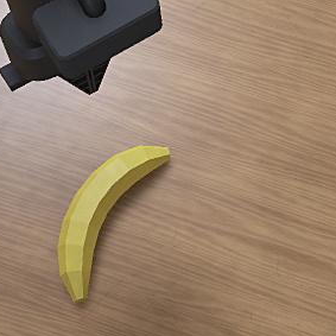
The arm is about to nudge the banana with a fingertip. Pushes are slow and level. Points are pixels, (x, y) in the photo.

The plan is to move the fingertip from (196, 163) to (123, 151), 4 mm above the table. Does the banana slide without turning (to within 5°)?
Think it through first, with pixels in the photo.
In the photo, it goes mostly left.
The center of mass is at (99, 208).
The push's line passes above the center of mass.
Pushing left, above the center of mass, turns it counterclockwise.
Answer: No.
